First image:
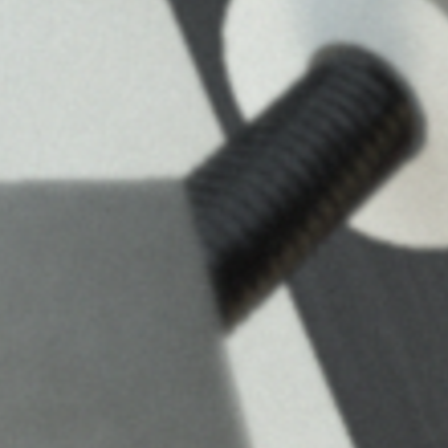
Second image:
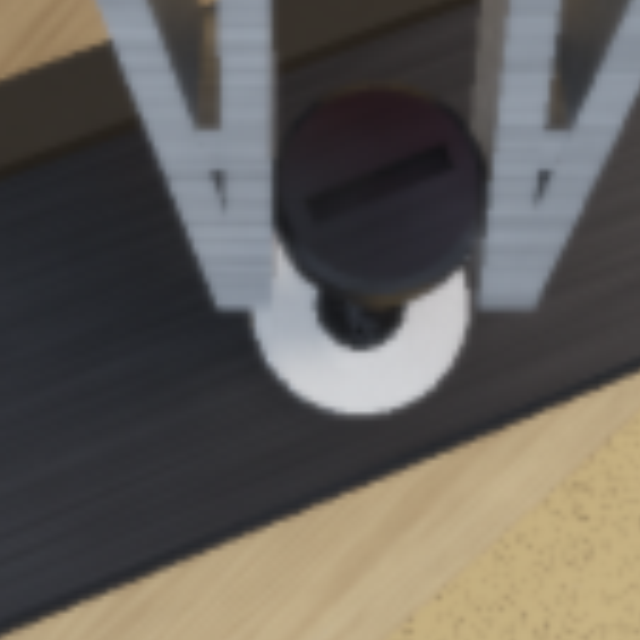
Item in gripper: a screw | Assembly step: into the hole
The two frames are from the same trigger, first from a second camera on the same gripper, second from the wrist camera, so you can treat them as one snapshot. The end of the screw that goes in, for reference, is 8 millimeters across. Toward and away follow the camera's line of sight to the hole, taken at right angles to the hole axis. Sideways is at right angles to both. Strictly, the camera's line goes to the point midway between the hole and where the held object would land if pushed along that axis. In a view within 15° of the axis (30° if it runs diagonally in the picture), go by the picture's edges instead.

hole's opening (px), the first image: (365, 105)
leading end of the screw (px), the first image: (360, 113)
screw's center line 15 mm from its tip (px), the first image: (217, 245)
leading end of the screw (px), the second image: (363, 301)
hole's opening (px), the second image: (361, 304)
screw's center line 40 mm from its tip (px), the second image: (378, 188)
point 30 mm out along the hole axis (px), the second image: (426, 265)
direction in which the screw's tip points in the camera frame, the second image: [0.01, 0.14, 0.99]
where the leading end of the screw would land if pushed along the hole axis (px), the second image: (361, 302)
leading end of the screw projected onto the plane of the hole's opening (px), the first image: (367, 107)

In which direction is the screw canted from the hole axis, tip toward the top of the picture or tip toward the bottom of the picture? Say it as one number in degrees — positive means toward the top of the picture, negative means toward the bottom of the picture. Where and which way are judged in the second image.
-5

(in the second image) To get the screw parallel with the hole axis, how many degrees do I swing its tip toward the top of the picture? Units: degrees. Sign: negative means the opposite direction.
+5

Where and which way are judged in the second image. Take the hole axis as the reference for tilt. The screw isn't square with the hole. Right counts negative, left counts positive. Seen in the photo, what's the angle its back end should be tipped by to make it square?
-8°

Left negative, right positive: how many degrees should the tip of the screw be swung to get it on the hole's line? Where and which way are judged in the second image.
-8°

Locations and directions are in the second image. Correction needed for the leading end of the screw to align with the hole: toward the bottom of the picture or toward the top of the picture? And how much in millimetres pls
down, 0.2 mm

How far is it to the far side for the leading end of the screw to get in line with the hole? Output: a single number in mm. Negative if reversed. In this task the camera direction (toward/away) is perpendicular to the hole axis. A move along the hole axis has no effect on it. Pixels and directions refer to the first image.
0.0
